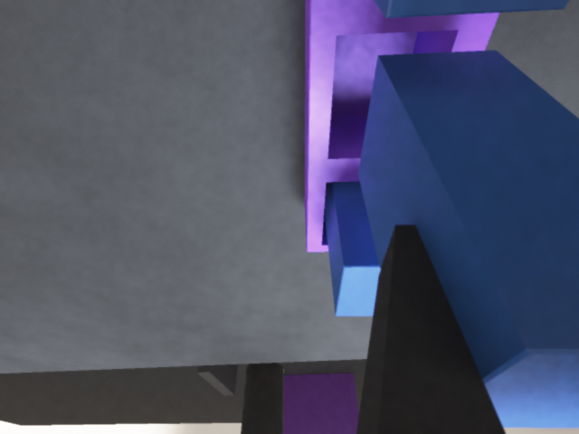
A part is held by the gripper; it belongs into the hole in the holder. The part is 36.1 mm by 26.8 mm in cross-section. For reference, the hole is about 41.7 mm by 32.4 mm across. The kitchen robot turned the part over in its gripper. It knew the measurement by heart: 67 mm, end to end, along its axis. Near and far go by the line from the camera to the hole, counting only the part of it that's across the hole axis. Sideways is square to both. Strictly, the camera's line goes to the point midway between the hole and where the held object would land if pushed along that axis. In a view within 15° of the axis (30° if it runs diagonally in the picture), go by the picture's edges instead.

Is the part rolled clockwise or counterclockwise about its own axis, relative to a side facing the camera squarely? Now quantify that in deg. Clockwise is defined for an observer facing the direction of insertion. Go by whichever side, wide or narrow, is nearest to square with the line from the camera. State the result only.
clockwise, 35 deg
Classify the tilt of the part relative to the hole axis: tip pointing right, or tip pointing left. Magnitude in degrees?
0 deg
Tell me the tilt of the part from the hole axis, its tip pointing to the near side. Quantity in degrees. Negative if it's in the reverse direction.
0
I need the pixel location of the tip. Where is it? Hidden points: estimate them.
(415, 121)
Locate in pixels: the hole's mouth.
(382, 104)
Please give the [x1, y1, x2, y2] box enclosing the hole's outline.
[327, 29, 458, 159]
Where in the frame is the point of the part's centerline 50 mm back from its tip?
(499, 282)
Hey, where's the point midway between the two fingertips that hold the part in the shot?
(476, 247)
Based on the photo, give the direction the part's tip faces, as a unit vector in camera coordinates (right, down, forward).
[0.01, -0.73, 0.69]
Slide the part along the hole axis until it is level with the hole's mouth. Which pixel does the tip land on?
(401, 94)
